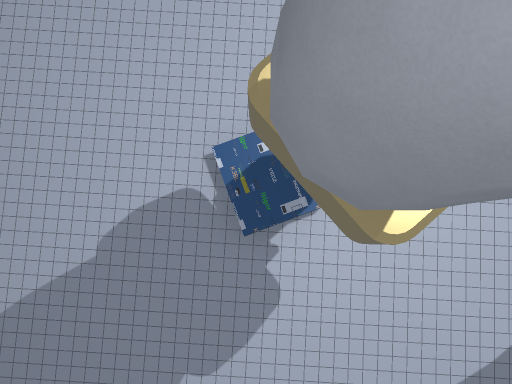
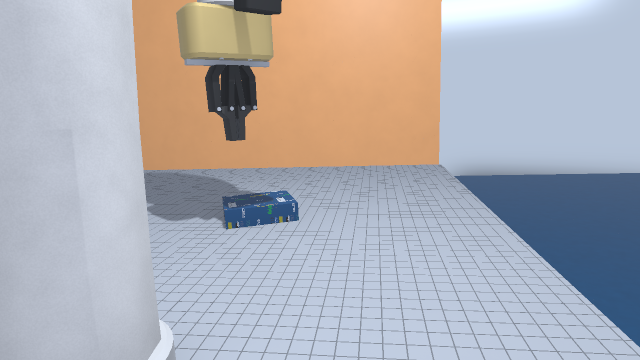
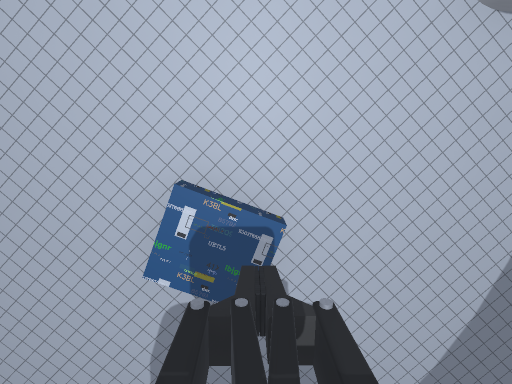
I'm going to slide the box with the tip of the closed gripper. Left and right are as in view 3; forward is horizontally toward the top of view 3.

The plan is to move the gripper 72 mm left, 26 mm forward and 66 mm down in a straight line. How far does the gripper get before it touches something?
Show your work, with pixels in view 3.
Path of the gripper's tip: (258, 283) to (150, 202)
Height above the table: 104 mm to 38 mm
Nothing is in the way.
Answer: All the way
